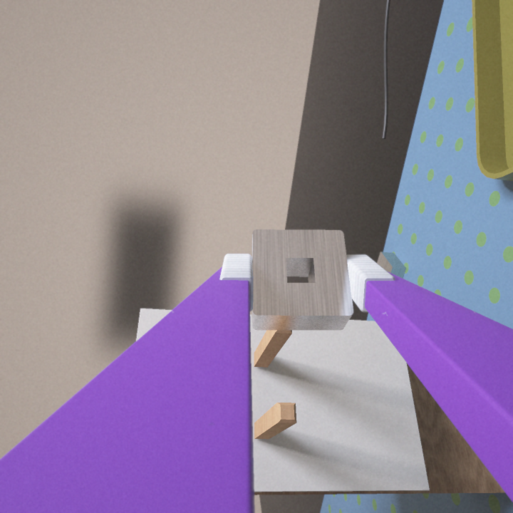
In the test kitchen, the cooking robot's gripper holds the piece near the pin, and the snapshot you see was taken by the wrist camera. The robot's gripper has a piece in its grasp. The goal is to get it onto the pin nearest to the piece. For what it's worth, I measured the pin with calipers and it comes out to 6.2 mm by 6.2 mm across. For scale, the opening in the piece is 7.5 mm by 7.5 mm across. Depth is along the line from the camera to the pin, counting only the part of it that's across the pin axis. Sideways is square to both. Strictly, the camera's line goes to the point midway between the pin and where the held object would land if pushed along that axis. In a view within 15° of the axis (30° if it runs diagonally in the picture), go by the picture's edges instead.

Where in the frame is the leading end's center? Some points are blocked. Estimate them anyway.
(296, 288)
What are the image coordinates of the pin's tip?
(283, 323)
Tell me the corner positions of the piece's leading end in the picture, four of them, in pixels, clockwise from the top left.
(251, 249), (335, 250), (344, 330), (251, 330)
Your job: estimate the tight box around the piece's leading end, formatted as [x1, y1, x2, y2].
[251, 249, 344, 330]
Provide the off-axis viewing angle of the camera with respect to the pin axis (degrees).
24
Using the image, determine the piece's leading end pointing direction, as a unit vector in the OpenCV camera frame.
[-0.02, 0.49, 0.87]
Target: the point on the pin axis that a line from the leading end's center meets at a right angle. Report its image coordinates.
(306, 288)
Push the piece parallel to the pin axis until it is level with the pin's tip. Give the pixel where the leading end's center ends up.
(275, 323)
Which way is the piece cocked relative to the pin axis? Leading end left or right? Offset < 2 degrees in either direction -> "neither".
right
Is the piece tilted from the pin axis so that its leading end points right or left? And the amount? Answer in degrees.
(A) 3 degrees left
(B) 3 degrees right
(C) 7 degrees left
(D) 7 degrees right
D
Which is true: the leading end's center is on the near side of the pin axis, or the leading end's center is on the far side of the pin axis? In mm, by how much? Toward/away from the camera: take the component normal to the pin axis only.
2 mm to the near side
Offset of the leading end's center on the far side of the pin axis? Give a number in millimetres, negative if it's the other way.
-2
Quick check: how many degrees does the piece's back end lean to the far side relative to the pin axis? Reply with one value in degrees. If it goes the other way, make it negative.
-4
